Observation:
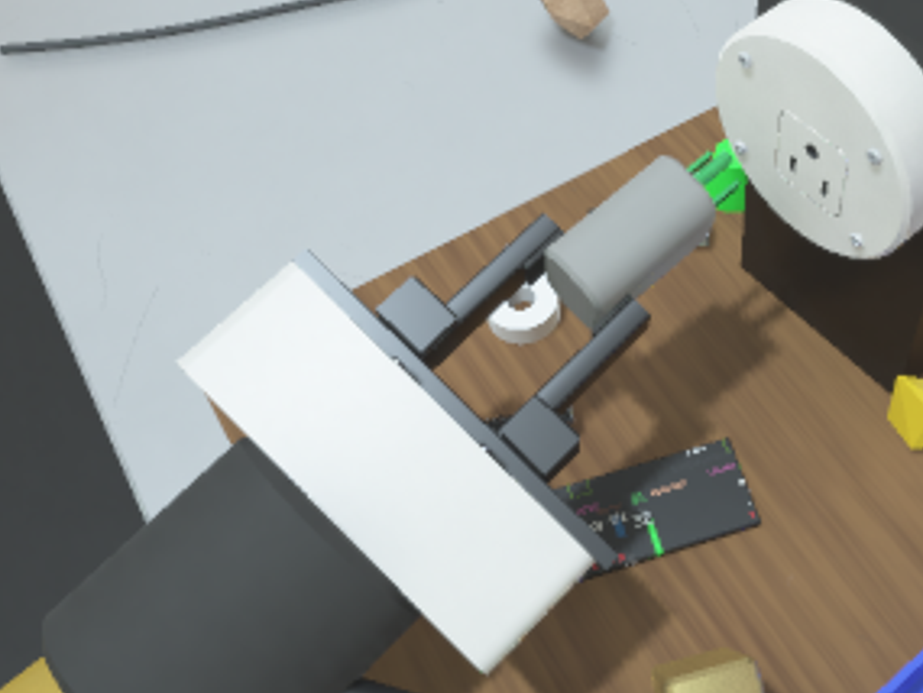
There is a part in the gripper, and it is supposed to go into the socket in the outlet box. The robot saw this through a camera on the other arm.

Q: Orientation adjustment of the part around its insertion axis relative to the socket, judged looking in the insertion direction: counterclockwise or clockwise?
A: counterclockwise
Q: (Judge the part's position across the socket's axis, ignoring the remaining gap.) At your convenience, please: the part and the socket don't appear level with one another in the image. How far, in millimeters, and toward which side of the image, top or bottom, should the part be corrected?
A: Toward the bottom, 15.3 mm
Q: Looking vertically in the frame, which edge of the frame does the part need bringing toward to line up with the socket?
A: The bottom edge
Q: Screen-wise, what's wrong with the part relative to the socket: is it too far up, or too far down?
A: It's too far up on the screen.
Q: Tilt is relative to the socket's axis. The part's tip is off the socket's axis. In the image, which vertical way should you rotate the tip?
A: Down
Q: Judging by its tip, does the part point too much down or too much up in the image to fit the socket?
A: up
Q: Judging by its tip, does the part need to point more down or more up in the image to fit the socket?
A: down
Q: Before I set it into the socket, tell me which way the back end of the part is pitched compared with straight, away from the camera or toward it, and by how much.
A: Away from the camera by 6°
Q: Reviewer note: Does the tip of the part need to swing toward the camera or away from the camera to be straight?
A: The tip needs to swing 6° away from the camera.
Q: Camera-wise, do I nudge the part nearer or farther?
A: nearer
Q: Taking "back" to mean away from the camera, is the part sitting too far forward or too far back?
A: too far back
